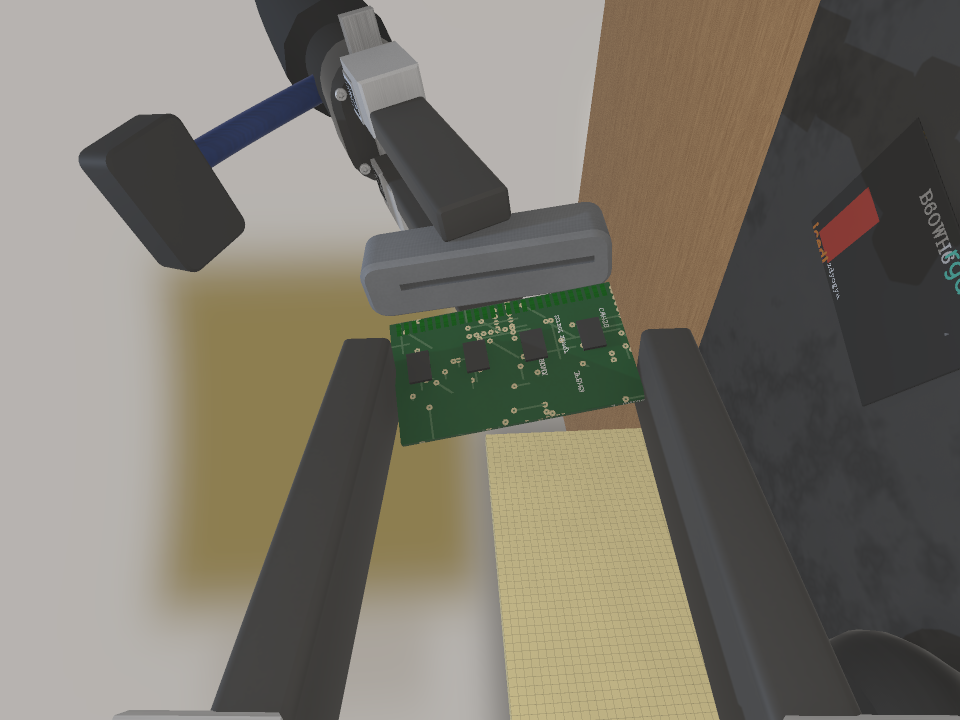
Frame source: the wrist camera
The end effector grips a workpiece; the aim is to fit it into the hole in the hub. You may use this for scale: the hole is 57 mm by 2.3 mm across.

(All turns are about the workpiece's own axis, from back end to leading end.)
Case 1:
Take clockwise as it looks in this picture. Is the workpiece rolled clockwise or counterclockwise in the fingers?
Counterclockwise

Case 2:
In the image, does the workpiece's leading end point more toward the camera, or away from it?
Away
